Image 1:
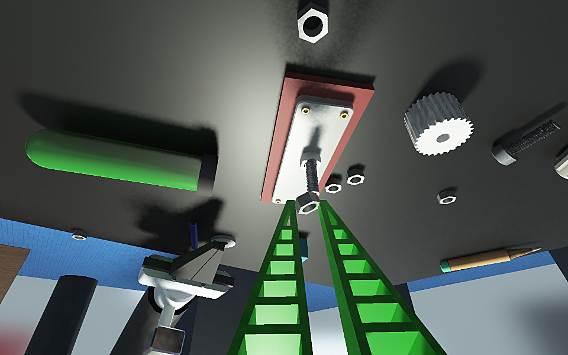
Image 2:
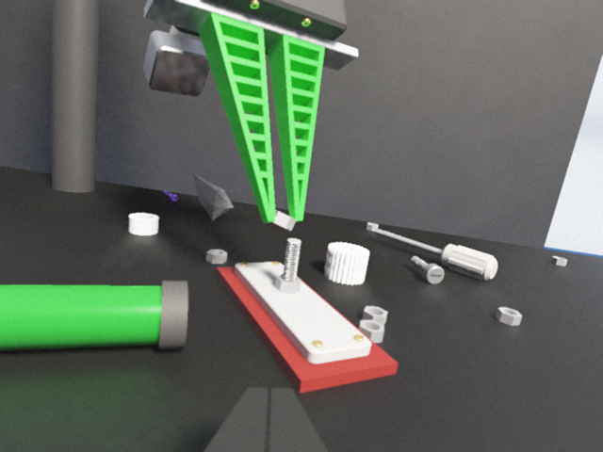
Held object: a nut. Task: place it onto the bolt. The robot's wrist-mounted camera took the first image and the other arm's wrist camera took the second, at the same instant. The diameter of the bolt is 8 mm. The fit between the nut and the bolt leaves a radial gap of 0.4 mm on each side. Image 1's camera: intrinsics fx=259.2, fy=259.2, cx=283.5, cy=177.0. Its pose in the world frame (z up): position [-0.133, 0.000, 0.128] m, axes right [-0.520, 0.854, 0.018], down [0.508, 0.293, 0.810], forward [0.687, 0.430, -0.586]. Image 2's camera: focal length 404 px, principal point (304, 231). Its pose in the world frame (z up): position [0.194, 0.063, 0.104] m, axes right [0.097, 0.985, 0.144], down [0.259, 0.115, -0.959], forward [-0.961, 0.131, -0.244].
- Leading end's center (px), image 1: (304, 198)
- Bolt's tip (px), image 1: (313, 194)
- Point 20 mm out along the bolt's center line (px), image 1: (316, 223)
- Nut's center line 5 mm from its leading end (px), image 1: (308, 205)
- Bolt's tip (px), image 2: (294, 240)
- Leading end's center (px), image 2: (279, 225)
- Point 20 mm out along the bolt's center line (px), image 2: (299, 206)
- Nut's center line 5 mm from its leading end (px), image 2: (283, 217)
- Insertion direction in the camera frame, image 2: [-0.14, 0.96, 0.24]
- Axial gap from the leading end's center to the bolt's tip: 7 mm
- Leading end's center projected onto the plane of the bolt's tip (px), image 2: (278, 237)
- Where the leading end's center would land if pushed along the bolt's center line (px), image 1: (304, 188)

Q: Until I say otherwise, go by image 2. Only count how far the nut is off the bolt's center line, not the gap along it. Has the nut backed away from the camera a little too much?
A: Yes

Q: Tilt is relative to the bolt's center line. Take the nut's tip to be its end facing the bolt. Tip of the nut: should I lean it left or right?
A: Right.

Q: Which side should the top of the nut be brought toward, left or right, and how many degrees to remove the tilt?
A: Left, 17°

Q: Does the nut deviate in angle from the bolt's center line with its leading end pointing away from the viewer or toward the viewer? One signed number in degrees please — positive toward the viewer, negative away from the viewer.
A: +11

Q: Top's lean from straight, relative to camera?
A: 11° away from the camera.

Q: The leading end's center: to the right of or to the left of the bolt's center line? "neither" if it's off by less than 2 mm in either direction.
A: Left
